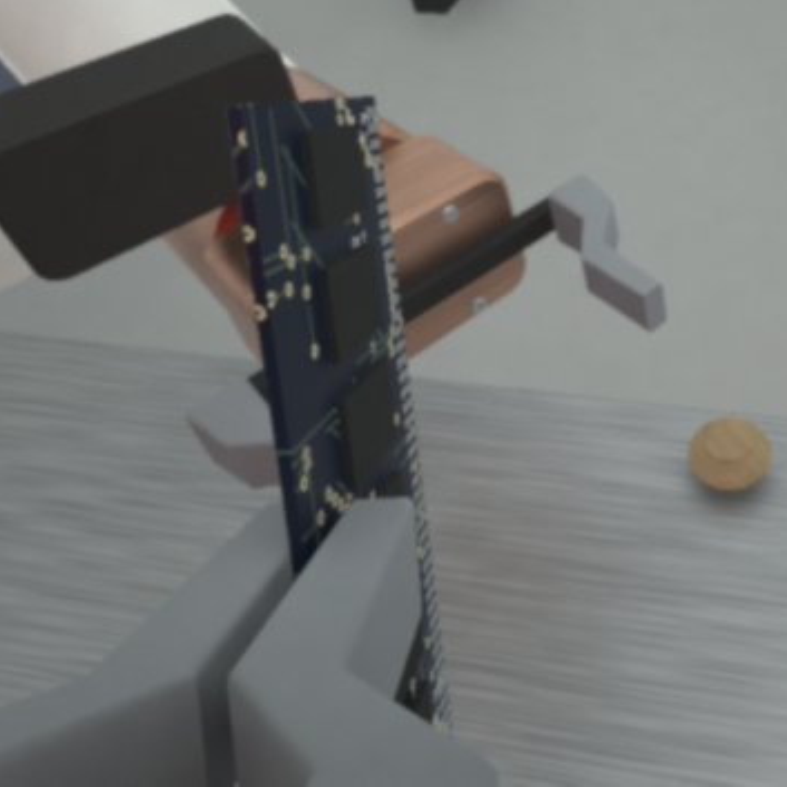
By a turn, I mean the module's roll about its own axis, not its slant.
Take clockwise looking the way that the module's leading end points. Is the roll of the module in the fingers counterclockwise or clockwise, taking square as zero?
counterclockwise

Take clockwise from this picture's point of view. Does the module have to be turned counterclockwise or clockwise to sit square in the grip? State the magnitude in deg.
3 deg clockwise
